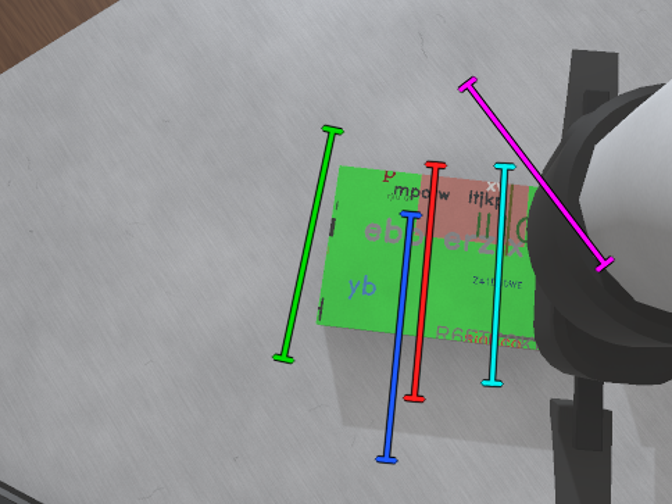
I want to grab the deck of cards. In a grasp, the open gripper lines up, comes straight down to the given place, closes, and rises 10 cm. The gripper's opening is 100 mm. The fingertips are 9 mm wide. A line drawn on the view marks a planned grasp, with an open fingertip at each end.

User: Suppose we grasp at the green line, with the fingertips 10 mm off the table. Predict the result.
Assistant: The fingers miss it, and close on air.
